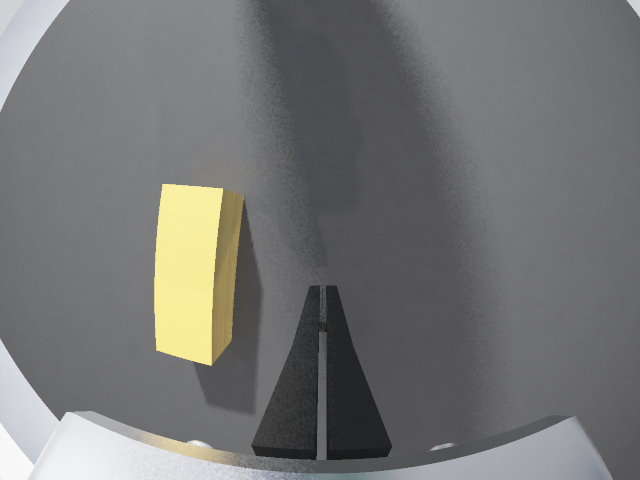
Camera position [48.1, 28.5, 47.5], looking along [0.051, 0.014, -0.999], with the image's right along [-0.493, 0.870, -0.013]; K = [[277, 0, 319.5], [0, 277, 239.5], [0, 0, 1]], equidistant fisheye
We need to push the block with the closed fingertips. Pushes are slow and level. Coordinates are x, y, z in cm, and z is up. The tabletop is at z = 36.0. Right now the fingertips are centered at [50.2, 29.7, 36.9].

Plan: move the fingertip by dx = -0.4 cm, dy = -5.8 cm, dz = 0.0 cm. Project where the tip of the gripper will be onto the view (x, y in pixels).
[203, 208]

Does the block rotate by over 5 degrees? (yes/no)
yes

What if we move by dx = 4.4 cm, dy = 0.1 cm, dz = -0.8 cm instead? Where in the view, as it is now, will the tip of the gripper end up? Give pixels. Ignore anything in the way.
[277, 365]
